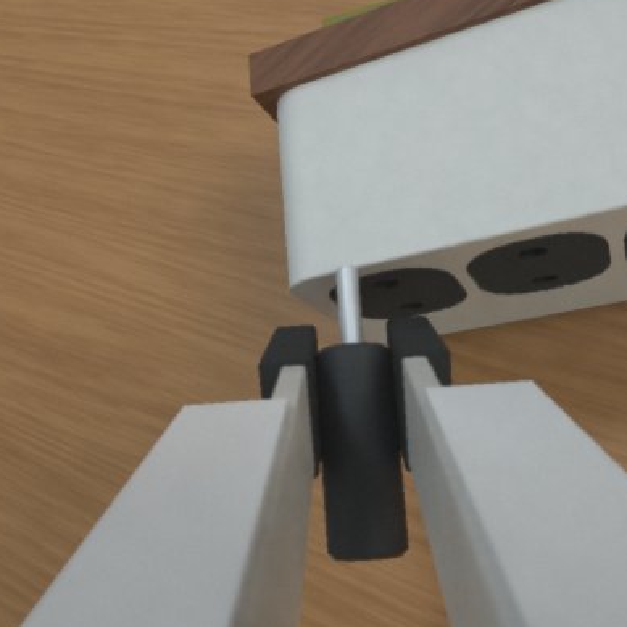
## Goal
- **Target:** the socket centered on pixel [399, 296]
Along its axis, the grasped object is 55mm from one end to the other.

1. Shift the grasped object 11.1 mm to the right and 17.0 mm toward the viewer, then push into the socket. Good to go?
No. That move goes the wrong way. Swing the grasped object's tail end 4° toward the viewer, pivoting on its tip. Roll it 20° anticlockwise, as seen from its tail end. Shift the grasped object 11.1 mm to the right and 17.0 mm away from the viewer. Then guide it straight in.
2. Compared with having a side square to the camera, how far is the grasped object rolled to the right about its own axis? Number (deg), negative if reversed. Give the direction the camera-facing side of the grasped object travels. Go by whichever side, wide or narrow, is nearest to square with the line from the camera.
0
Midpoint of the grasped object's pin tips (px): (347, 280)
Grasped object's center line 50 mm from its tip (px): (366, 524)
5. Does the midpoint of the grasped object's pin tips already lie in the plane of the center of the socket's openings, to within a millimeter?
Yes
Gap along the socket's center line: 0.9 mm
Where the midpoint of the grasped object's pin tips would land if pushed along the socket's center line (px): (347, 276)
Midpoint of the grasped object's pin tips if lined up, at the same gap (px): (399, 300)
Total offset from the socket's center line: 20.3 mm
